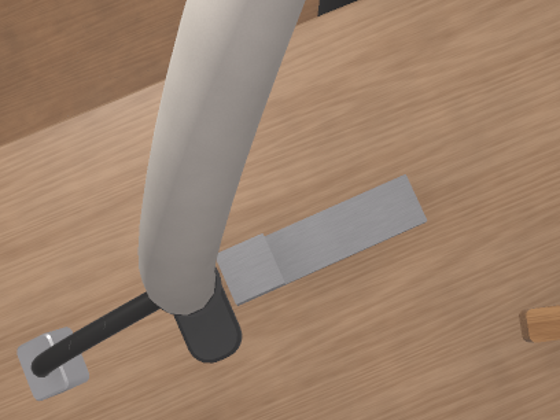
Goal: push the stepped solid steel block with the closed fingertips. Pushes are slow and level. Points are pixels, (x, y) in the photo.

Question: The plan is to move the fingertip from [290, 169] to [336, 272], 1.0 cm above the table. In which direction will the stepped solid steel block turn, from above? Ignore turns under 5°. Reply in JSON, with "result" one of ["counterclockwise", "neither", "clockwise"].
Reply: {"result": "clockwise"}
